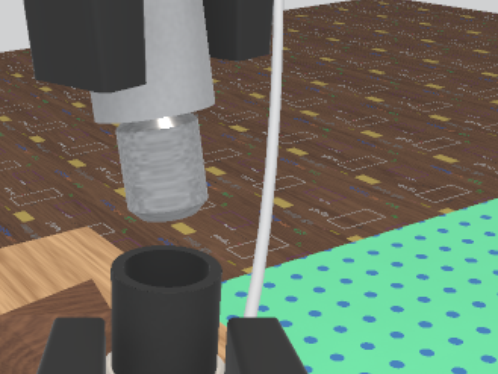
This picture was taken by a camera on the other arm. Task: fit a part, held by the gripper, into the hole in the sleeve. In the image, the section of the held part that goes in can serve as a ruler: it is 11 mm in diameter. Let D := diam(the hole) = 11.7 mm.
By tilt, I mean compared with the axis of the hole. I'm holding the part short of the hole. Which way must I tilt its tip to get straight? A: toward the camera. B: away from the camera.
B
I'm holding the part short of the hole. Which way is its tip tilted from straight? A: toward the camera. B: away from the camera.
A
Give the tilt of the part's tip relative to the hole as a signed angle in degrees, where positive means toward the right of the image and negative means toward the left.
+9°
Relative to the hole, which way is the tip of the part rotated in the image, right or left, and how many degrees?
Right, 9 degrees
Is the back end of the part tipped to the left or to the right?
left
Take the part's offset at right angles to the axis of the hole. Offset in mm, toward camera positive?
-5 mm
